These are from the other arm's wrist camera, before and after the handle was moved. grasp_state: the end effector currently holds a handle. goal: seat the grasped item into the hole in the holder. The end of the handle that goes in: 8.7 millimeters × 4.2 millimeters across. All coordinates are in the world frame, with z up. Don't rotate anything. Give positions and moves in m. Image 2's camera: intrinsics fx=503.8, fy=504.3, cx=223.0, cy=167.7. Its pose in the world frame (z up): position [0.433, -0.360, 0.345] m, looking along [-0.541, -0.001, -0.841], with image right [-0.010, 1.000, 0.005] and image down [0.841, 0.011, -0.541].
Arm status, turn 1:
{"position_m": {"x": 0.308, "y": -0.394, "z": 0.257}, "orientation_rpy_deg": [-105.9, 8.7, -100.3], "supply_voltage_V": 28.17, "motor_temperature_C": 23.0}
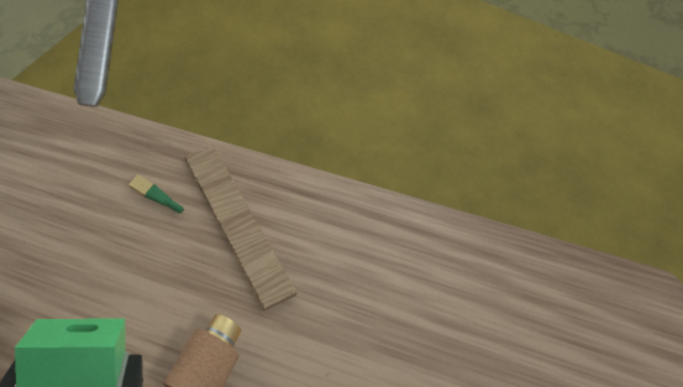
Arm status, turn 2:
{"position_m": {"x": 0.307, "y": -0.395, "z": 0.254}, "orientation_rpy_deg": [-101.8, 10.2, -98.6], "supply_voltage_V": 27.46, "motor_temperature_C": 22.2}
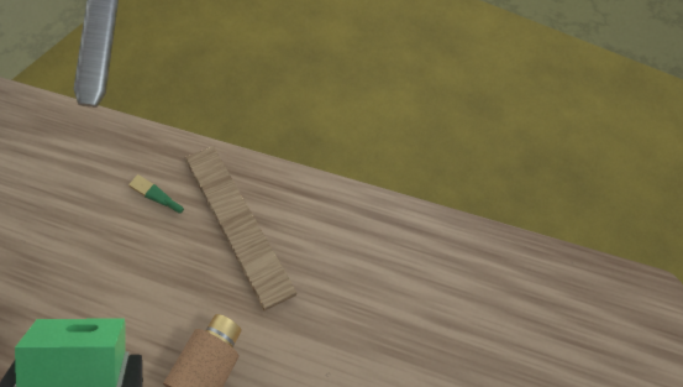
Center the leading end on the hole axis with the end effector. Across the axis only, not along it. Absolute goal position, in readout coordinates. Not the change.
{"x": 0.300, "y": -0.401, "z": 0.245}

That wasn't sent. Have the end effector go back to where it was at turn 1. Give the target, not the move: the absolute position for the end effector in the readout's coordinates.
{"x": 0.308, "y": -0.394, "z": 0.257}
